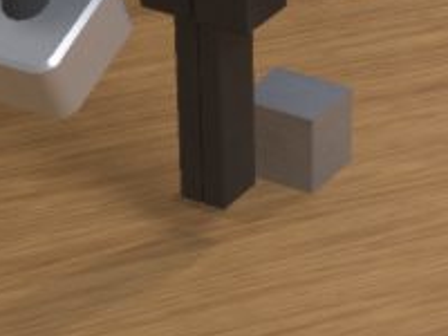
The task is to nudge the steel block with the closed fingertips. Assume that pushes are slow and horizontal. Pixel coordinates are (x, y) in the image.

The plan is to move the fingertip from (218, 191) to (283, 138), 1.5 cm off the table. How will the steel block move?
It slides along with almost no turn.
